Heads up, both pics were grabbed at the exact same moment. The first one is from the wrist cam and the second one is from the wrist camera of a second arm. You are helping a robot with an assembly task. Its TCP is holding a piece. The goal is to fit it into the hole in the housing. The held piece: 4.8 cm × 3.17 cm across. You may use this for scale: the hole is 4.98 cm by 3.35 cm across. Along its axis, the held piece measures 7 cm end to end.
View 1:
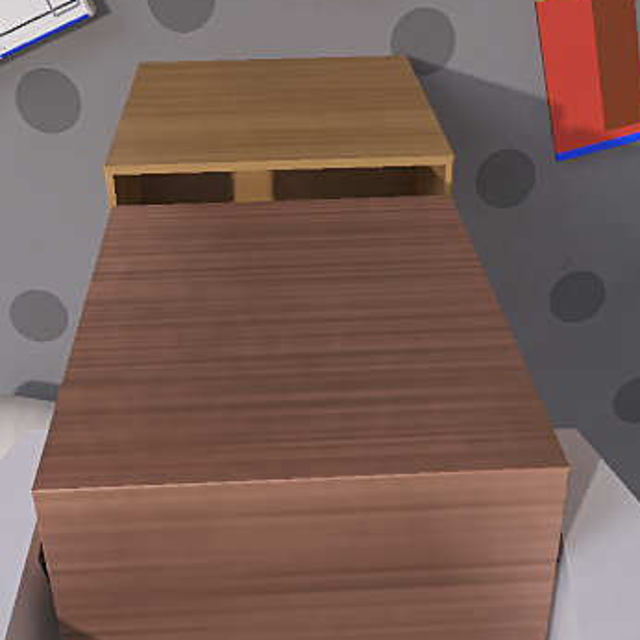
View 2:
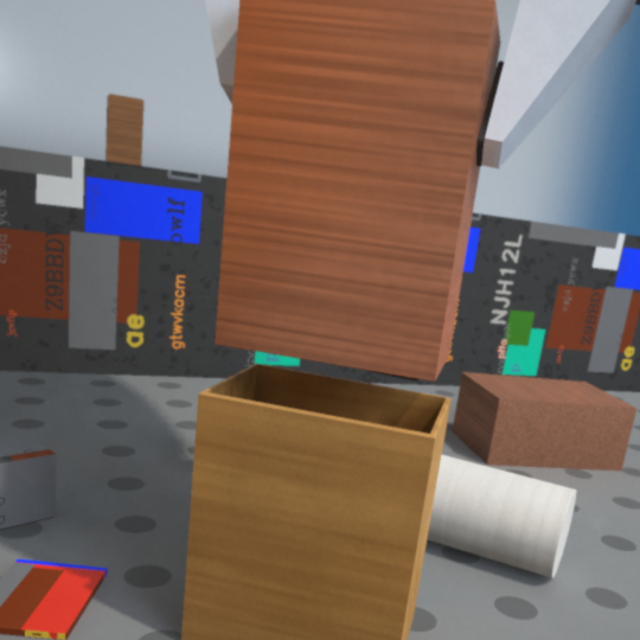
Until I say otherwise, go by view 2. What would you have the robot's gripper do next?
It's lined up and straight, so push it straight in.
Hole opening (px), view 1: x=284, y=274
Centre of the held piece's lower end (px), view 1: x=286, y=302
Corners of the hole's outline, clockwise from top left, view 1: x=112, y=174, x=446, y=164, x=436, y=362, x=137, y=373
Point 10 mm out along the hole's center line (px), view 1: x=285, y=301
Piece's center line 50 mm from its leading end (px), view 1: x=299, y=493
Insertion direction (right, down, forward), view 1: [-0.06, -0.57, 0.82]
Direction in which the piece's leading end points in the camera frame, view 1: [-0.06, -0.57, 0.82]
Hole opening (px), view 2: x=334, y=395
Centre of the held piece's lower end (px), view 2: x=339, y=350
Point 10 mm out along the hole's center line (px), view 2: x=339, y=353
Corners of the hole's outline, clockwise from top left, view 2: x=206, y=392, x=257, y=364, x=446, y=397, x=430, y=434
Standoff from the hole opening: 10.7 mm
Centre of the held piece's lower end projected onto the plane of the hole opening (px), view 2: x=334, y=395
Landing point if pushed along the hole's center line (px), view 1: x=284, y=273
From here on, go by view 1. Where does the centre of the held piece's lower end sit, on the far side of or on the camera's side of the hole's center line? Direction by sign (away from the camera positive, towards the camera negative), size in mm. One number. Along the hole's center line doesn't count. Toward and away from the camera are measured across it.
-0.1
